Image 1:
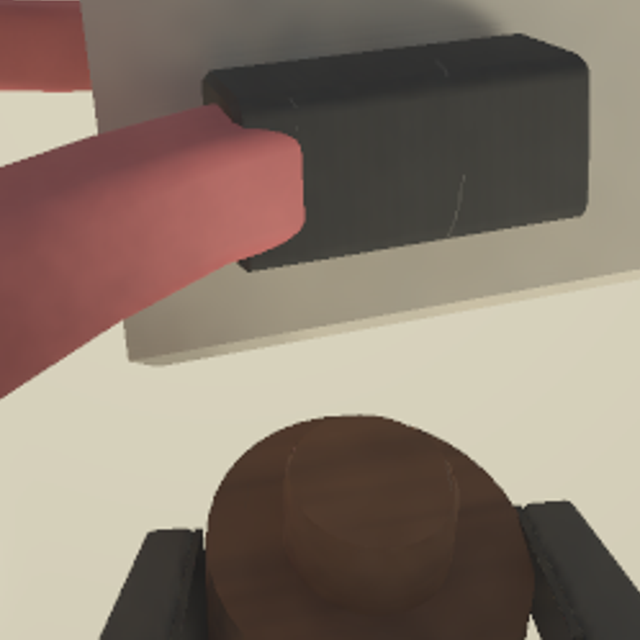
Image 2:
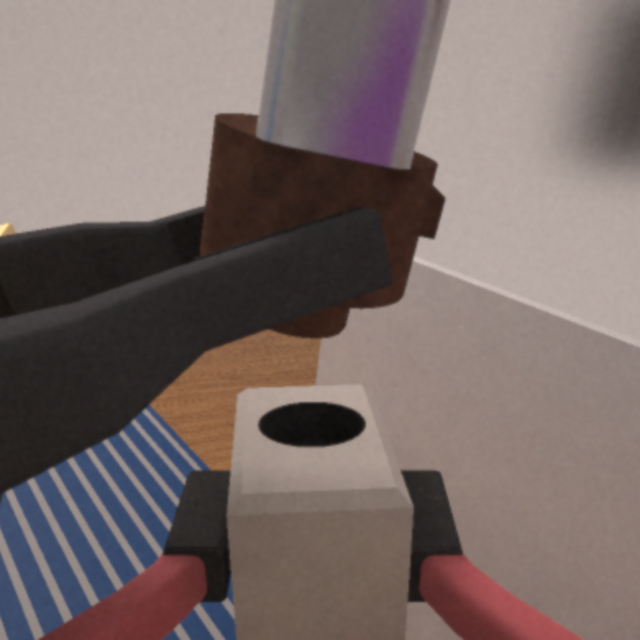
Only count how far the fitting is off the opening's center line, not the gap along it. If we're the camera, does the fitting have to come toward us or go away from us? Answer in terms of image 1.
away from us
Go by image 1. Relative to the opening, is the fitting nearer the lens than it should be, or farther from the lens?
Nearer
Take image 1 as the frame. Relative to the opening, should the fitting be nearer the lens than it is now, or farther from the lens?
Farther
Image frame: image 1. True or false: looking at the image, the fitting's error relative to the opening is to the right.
False
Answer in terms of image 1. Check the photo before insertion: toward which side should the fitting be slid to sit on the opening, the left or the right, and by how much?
The right, 3.6 mm
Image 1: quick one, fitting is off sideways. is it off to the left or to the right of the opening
to the left
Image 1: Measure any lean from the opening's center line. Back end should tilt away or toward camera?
toward
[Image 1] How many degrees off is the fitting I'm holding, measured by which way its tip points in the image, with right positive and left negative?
7°
